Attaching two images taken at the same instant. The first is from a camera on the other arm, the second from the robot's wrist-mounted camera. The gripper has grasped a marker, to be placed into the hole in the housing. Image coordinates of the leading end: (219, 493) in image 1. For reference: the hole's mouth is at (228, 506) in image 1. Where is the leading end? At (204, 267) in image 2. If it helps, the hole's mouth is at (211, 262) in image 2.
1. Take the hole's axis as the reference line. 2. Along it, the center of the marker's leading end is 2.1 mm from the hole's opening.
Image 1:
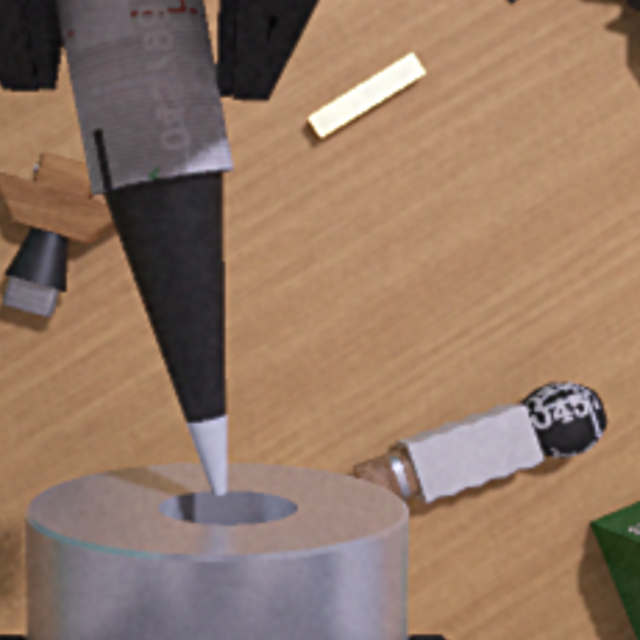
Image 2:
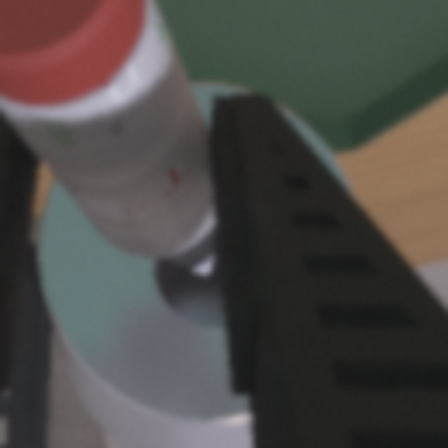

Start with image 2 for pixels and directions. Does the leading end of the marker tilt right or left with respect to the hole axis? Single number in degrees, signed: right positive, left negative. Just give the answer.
+10
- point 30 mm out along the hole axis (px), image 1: (228, 274)
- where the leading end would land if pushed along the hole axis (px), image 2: (204, 271)
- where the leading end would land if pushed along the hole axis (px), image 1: (219, 509)

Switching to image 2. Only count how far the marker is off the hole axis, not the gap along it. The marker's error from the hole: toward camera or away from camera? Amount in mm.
Toward camera, 1 mm.

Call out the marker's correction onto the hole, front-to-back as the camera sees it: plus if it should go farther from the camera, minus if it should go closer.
+1 mm
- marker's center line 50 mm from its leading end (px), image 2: (137, 154)
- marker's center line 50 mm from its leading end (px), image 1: (148, 99)

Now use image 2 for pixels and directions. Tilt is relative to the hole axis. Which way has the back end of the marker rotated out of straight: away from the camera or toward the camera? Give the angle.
Toward the camera, 4°

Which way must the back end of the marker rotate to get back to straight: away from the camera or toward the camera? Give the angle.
Away from the camera, 4°
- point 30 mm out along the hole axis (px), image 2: (216, 190)

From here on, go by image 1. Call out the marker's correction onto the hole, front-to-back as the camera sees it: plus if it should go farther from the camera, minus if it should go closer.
+1 mm

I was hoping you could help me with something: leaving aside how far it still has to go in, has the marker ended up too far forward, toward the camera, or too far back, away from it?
forward
